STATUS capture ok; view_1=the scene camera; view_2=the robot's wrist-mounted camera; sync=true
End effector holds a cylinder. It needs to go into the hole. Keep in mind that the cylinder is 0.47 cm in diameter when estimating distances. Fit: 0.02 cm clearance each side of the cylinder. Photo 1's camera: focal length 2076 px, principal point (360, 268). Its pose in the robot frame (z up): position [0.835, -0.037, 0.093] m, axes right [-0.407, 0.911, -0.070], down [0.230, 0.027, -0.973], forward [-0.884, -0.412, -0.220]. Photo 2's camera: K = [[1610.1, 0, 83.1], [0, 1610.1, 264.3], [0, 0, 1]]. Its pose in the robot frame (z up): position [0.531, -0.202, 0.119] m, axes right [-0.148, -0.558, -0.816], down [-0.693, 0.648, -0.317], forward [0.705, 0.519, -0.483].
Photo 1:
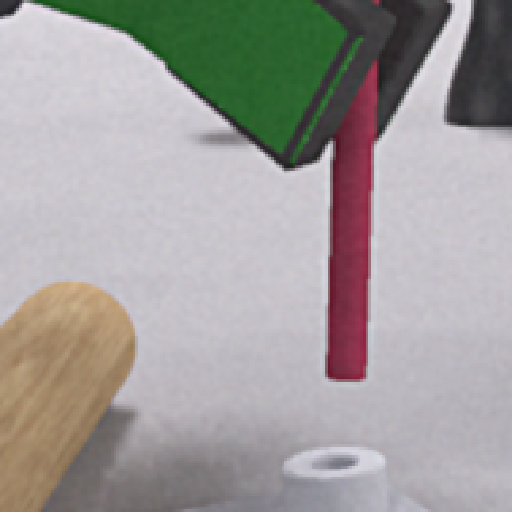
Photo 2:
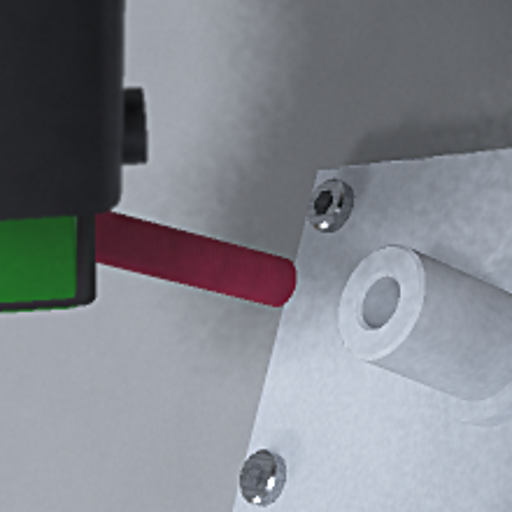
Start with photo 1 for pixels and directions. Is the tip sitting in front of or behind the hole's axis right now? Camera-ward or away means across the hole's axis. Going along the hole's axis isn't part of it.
in front
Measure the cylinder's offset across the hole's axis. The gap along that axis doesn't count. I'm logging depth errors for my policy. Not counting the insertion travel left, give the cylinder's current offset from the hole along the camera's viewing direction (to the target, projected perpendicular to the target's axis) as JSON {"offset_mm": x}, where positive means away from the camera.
{"offset_mm": -1.3}
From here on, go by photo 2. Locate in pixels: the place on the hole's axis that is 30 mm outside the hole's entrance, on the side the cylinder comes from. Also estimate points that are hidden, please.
(126, 195)
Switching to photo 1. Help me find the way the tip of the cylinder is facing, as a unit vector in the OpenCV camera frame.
[-0.03, 0.99, 0.16]
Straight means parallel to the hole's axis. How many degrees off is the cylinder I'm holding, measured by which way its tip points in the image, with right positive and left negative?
-5.8°
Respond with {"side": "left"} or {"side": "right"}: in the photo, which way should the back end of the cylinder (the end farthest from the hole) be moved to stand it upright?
{"side": "left"}
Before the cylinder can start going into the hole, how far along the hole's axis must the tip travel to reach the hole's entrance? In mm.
10.0 mm
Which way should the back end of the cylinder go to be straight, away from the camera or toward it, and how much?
Toward the camera, 3.4 degrees.
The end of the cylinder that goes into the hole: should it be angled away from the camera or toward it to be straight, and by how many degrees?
Away from the camera, 3.4°
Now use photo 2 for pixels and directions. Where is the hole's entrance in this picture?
(377, 300)
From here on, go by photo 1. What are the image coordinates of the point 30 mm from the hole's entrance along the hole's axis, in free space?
(313, 202)
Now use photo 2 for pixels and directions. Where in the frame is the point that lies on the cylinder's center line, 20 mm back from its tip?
(106, 237)
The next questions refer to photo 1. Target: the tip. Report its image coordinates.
(346, 378)
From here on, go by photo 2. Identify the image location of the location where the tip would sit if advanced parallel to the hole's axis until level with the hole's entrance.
(360, 315)
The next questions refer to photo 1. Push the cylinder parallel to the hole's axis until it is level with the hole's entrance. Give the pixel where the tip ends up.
(352, 463)
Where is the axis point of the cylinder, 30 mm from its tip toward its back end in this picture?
(354, 109)
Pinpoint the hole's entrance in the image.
(333, 461)
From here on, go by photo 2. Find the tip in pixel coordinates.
(281, 282)
